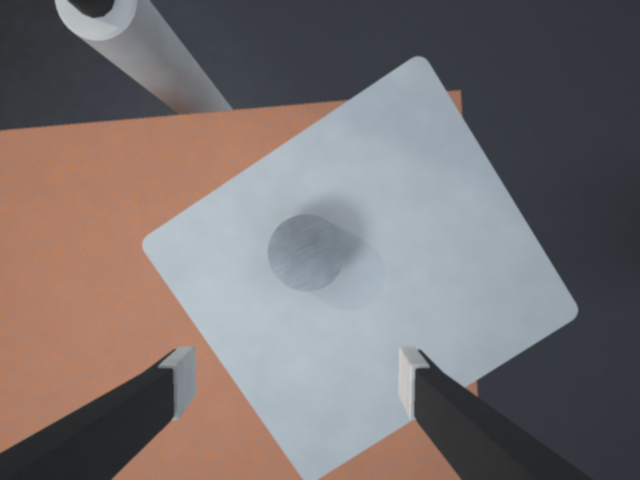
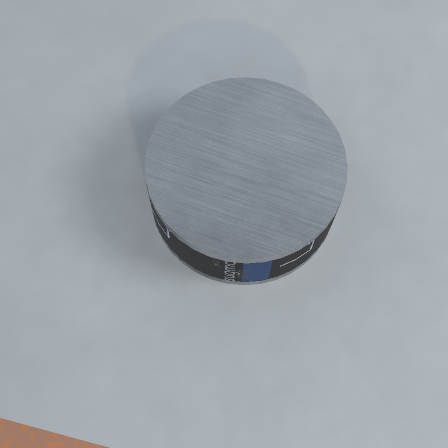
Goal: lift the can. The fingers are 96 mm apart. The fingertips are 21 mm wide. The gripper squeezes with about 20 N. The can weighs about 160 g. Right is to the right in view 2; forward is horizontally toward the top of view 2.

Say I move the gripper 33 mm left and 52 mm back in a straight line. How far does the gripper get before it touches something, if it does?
All the way
